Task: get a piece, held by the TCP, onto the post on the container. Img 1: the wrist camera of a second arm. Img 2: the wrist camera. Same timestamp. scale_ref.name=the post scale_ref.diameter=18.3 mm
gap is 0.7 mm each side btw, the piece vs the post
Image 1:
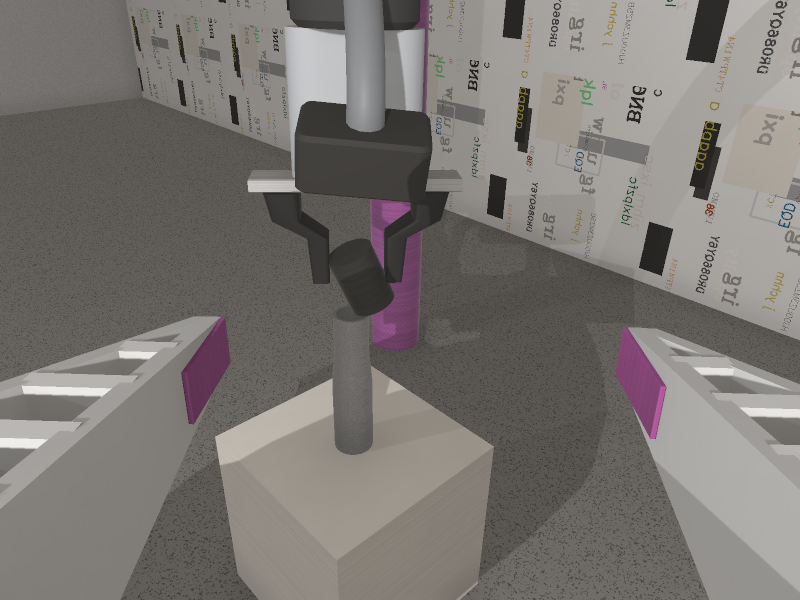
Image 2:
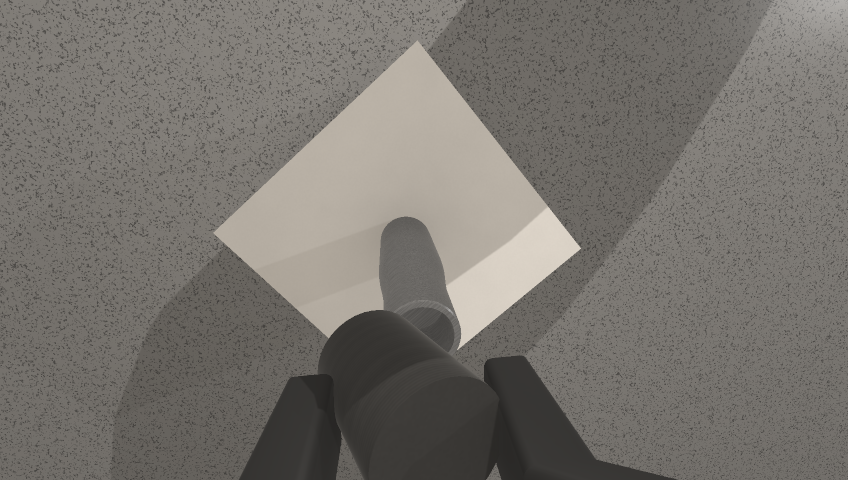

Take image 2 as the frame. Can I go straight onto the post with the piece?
Not yet. Swing the piece's back end 22.3° left and 3.7° away from the camera, pivoting on its leading end. Move the piece 11.6 mm right and 1.9 mm towards the camera. Then push it straight on.
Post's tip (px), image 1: [350, 313]
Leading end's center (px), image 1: [373, 301]
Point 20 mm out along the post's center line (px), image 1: [349, 278]
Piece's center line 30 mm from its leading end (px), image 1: [349, 253]
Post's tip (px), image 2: [422, 337]
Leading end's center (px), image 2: [371, 361]
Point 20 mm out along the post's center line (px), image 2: [431, 390]
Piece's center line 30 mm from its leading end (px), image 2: [439, 446]
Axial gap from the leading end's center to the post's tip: 5.5 mm
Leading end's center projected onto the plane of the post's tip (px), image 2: [372, 348]
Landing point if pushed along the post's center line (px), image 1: [373, 311]
